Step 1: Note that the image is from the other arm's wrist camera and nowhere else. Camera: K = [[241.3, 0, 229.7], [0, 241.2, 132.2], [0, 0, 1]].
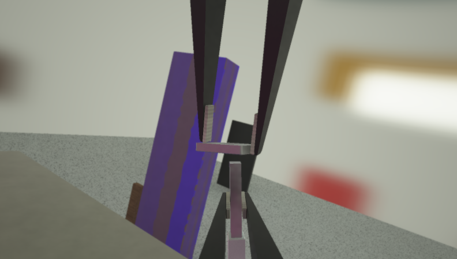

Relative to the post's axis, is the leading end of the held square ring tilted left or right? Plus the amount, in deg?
3 degrees left
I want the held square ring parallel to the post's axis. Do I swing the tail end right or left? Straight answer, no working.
left
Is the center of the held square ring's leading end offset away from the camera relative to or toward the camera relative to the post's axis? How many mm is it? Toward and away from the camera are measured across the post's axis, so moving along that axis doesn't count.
Hard to tell from this view: somewhere between 12.0 mm toward and 1.0 mm away. I'd look again from closer, or from another side.
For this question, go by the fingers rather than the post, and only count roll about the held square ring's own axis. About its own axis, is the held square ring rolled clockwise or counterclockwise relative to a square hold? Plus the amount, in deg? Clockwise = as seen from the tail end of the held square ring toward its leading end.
1 degree clockwise
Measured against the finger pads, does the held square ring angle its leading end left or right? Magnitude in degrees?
Can't tell exactly from this view: somewhere between 8 degrees left and 24 degrees right. A closer look or another angle would help.
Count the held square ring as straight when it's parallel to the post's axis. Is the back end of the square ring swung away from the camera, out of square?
Yes
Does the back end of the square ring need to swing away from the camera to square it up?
No
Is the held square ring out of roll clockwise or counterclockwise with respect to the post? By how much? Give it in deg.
30 degrees clockwise
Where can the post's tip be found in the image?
[235, 162]
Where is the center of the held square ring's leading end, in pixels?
[229, 151]
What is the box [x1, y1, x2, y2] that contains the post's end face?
[229, 161, 241, 163]
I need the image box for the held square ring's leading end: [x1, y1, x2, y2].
[194, 149, 260, 154]
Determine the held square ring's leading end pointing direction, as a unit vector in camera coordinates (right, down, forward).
[-0.04, 1.00, -0.01]
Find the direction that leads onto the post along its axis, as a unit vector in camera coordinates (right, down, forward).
[0.01, 1.00, 0.07]
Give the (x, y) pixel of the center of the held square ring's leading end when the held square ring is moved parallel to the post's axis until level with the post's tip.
[229, 164]
